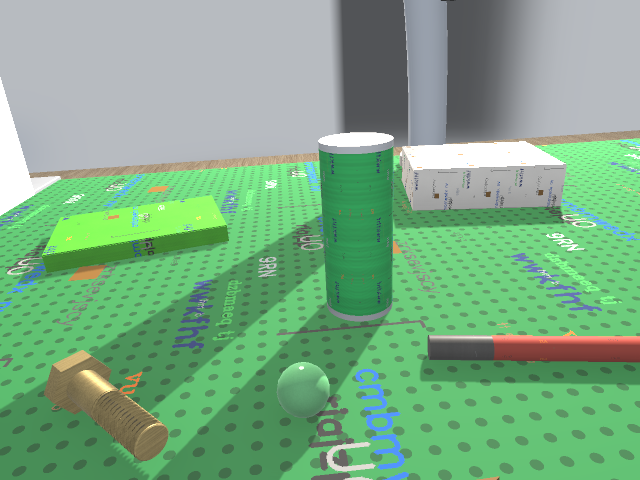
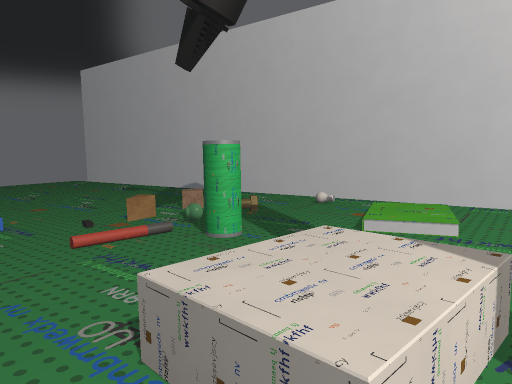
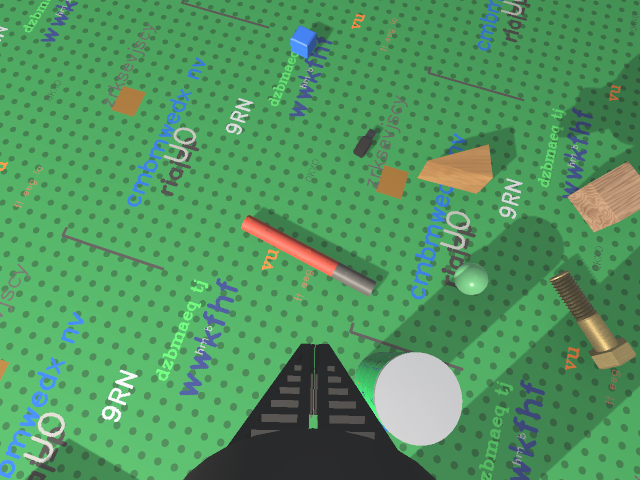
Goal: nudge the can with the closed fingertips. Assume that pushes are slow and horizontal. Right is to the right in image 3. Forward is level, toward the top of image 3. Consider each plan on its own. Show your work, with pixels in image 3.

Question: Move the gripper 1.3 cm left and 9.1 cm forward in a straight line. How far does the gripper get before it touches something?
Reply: Path of the gripper's tip: (314, 363) to (286, 157)
Height above the table: 22.4 cm to 22.4 cm
Nothing is in the way.
Answer: All the way

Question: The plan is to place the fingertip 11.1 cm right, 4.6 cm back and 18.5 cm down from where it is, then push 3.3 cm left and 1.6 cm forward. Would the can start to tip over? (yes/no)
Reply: Center of mass: (397, 388)
Path: (450, 415) to (409, 394)
The push is 3.8 cm up, and the edge of the base is 2.6 cm past the center of mass.
Tipping takes table friction over about 0.7, and most tables have less.
Answer: no

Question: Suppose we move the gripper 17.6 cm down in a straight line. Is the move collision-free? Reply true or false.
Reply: Path of the gripper's tip: (314, 363) to (314, 357)
Height above the table: 22.4 cm to 4.8 cm
After 14.3 cm, the body of the gripper hits the can at (389, 432).
Answer: false
